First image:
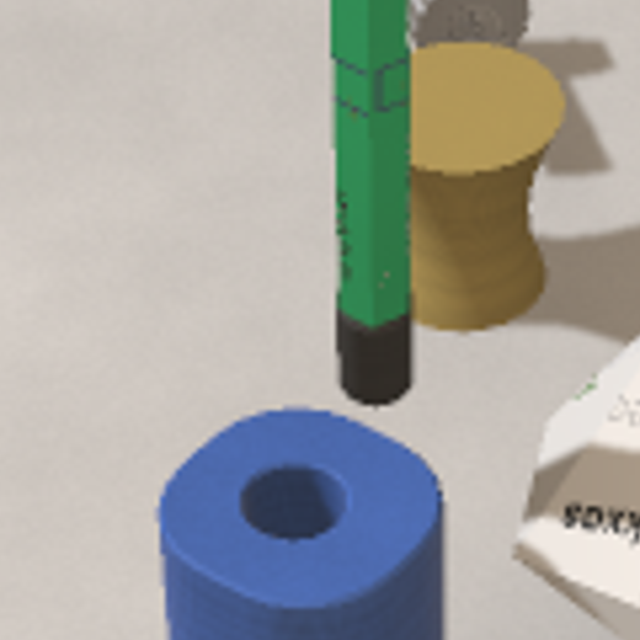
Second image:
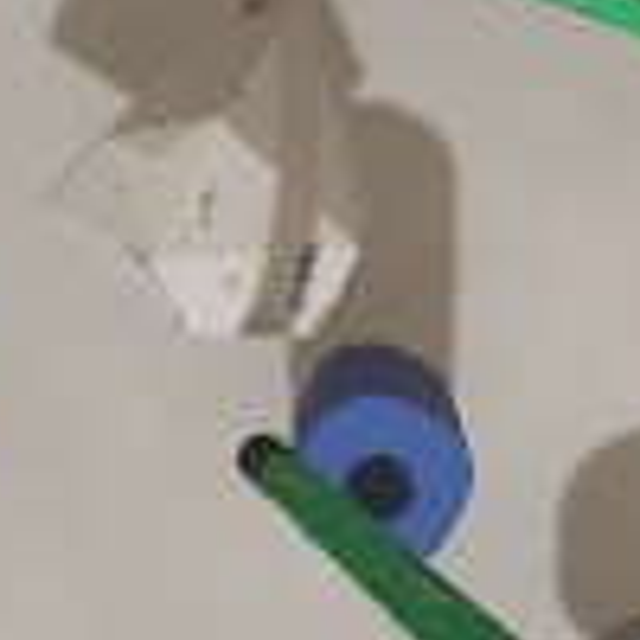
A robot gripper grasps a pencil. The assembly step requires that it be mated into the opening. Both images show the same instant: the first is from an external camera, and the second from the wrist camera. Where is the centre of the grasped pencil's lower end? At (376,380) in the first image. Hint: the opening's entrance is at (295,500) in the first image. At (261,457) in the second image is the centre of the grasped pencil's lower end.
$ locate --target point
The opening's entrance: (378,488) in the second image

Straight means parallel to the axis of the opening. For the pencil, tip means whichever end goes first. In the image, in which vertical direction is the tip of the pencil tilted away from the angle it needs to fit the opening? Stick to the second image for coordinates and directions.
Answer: Down
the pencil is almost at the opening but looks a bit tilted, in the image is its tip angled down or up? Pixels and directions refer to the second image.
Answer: its tip is angled down.
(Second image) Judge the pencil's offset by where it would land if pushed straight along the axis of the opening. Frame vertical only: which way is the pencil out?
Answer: Toward the top
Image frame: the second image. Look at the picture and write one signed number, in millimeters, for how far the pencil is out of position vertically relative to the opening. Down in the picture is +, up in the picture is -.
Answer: -4.8 mm
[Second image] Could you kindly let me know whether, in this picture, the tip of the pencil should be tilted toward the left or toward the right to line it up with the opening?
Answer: The tip should be tilted toward the right.
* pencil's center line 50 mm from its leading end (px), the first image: (371,64)
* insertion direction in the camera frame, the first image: [0.08, 0.69, 0.72]
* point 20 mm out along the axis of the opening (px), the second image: (383,528)
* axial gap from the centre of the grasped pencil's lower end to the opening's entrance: 0.8 mm
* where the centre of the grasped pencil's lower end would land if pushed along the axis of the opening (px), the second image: (261,455)
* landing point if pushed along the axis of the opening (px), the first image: (376,386)
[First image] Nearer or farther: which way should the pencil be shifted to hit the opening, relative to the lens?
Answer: Nearer
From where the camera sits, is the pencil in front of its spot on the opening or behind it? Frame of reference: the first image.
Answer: behind
